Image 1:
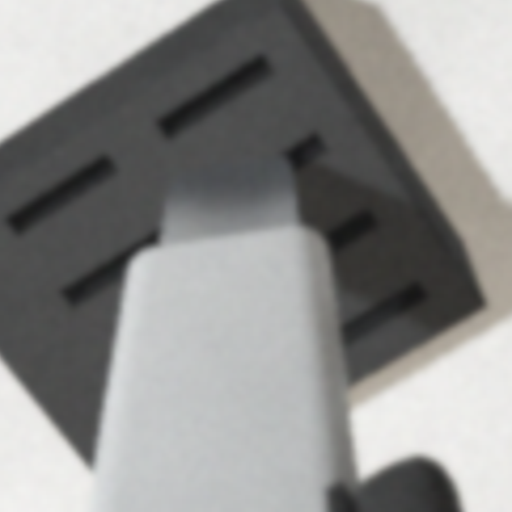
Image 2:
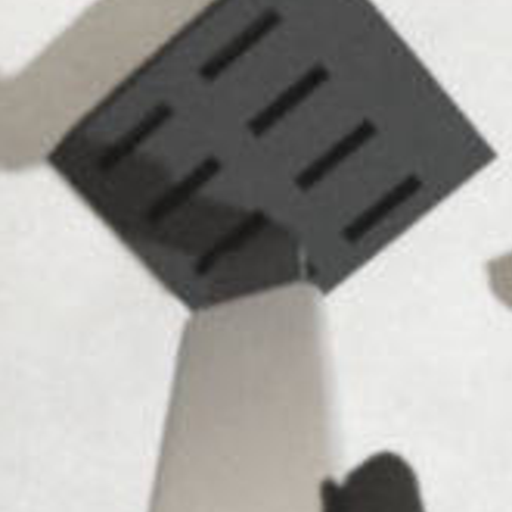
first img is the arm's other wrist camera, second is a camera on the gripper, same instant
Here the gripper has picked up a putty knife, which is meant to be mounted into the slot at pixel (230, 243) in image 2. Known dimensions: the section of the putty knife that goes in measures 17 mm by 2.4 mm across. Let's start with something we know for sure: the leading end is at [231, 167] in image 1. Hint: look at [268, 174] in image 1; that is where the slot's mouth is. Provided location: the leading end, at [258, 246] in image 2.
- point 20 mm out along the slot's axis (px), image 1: [271, 224]
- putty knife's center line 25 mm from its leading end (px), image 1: [230, 230]
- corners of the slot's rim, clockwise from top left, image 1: [208, 197], [316, 131], [329, 150], [222, 216]
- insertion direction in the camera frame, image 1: [0.00, -0.33, 0.94]
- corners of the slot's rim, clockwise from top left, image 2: [189, 266], [260, 207], [271, 220], [201, 279]
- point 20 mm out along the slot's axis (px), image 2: [226, 279]
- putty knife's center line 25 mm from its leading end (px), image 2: [256, 292]
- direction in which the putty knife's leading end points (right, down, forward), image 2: [0.01, -0.33, 0.94]
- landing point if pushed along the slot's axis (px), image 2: [258, 245]
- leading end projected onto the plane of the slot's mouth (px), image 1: [231, 166]

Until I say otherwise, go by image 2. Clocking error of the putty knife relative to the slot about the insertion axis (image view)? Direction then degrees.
CW 23.8 deg

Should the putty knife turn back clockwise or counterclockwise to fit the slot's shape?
counterclockwise
